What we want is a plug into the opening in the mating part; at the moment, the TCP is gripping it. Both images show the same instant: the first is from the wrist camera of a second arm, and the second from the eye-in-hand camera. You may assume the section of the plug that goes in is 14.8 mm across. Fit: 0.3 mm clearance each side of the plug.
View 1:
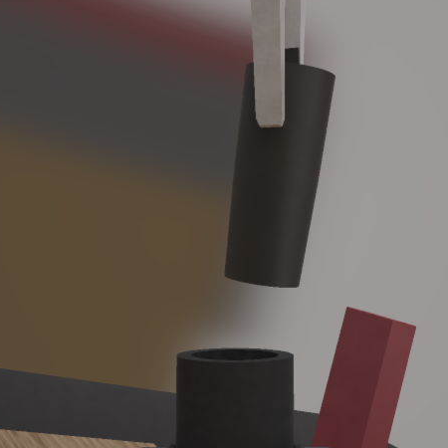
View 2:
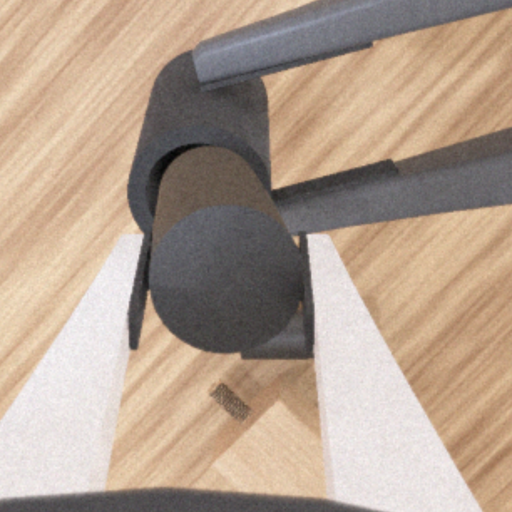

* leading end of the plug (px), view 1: (261, 280)
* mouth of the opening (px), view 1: (235, 354)
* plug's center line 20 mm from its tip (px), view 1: (277, 166)
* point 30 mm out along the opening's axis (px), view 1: (235, 186)
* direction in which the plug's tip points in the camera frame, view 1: [-0.14, 0.99, 0.02]
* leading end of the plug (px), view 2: (209, 195)
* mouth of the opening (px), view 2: (199, 194)
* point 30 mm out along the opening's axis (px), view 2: (188, 291)
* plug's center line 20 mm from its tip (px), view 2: (217, 236)
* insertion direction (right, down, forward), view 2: [0.00, -0.41, 0.91]
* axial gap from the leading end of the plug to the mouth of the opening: 13.1 mm
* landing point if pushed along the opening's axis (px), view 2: (212, 159)
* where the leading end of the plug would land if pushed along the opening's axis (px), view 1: (261, 356)
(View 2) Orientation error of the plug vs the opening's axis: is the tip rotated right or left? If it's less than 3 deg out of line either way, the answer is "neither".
left
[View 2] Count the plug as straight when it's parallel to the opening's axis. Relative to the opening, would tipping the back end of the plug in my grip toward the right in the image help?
No
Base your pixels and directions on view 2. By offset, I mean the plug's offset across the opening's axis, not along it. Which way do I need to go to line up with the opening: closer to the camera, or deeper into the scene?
Deeper into the scene.
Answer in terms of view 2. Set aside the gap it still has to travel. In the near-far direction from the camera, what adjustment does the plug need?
Move it farther from the camera.
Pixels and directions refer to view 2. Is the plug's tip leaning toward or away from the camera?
It's leaning away from the camera.
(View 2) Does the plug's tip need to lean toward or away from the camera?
It needs to lean toward the camera.
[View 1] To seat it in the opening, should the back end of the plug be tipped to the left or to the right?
left
